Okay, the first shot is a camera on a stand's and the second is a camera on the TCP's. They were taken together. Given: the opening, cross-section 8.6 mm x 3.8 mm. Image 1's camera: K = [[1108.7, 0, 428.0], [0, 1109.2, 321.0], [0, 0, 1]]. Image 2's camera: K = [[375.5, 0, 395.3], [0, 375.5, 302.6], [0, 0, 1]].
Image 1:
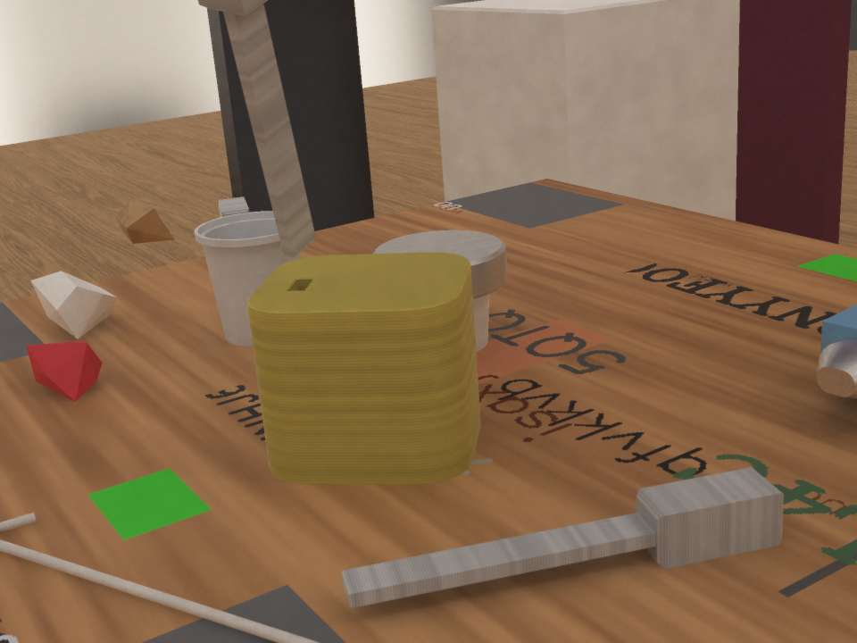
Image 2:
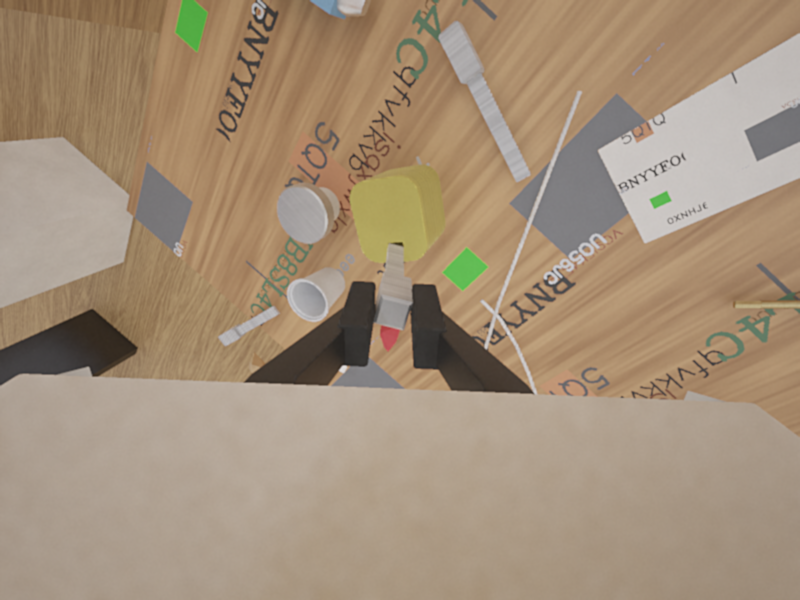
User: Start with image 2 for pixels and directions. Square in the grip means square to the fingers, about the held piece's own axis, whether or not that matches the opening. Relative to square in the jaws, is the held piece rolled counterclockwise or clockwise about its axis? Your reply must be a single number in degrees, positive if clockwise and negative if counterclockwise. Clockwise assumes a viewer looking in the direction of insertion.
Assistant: 13.0
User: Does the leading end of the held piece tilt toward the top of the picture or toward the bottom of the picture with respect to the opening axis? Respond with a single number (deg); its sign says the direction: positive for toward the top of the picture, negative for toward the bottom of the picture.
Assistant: -4.7
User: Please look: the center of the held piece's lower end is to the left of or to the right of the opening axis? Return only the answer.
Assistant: Right
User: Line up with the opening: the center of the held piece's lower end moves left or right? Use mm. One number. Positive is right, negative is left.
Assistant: -3
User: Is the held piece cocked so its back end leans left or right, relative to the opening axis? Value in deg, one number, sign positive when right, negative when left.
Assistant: 20.5
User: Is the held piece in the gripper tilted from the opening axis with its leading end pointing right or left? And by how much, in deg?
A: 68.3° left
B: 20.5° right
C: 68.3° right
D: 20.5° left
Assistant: D
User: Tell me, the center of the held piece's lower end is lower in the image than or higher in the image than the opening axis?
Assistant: Higher
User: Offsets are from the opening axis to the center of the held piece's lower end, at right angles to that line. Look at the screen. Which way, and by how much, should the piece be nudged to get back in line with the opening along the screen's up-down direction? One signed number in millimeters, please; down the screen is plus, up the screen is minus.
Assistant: +3 mm
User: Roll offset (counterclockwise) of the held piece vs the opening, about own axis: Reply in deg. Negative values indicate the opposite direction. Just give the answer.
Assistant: -26.4
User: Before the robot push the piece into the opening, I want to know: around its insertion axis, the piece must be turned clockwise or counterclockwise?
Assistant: Counterclockwise
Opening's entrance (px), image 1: (300, 284)
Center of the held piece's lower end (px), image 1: (300, 247)
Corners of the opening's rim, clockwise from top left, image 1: (296, 278), (313, 277), (303, 290), (286, 290)
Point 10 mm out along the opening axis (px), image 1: (294, 239)
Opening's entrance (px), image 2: (396, 246)
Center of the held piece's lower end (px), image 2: (395, 247)
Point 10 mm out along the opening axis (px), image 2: (389, 252)
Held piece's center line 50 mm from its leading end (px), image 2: (394, 281)
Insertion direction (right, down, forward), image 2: [0.36, -0.45, 0.82]
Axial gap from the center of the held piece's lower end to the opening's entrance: 9 mm
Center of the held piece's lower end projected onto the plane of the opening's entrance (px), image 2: (401, 241)
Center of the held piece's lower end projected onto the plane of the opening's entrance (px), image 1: (305, 289)
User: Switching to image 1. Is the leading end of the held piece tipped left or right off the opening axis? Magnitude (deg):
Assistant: Right, 5.4°
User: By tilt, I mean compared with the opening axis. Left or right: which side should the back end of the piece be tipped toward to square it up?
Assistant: Right
